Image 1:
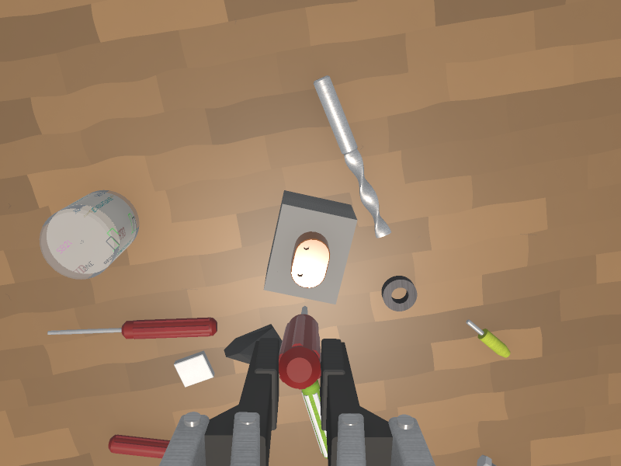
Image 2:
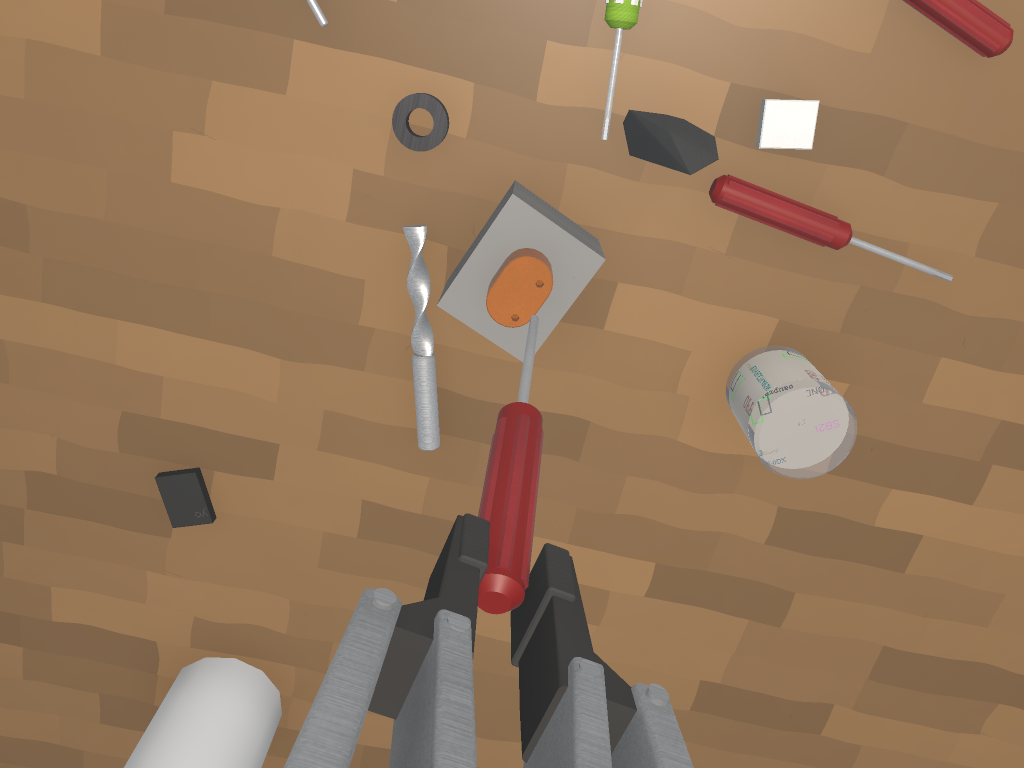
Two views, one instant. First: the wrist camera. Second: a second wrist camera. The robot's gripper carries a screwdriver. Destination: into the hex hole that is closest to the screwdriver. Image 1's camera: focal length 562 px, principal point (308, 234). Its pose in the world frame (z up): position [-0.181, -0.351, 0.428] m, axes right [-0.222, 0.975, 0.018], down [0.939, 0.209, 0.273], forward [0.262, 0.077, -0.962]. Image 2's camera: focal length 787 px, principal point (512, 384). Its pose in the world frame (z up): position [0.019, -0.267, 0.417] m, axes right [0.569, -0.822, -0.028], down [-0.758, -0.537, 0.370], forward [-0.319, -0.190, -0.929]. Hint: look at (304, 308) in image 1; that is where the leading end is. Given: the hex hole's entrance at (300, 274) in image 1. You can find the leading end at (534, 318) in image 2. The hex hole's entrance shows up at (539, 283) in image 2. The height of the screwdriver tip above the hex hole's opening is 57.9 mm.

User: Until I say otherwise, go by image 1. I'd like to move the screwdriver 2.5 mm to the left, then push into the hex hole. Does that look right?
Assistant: No. Tilt the screwdriver's rear end 15 deg further from the camera, pivoting on its leading end. Twist it 12 deg clockwise, as seen from its rear end. Then make that move, and push it straight in.
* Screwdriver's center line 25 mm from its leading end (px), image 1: (304, 315)
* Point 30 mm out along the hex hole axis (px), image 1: (300, 290)
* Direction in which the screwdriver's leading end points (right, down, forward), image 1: [0.01, -0.02, 1.00]
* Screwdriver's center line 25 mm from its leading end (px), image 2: (529, 354)
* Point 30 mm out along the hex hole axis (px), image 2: (540, 301)
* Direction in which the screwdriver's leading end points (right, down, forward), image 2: [0.10, -0.58, 0.81]
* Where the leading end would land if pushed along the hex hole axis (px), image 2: (534, 281)
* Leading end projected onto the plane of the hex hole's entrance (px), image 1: (303, 274)

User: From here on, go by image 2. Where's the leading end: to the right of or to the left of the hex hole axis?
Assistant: Left

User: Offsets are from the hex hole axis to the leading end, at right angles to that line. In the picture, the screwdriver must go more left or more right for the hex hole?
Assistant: More right
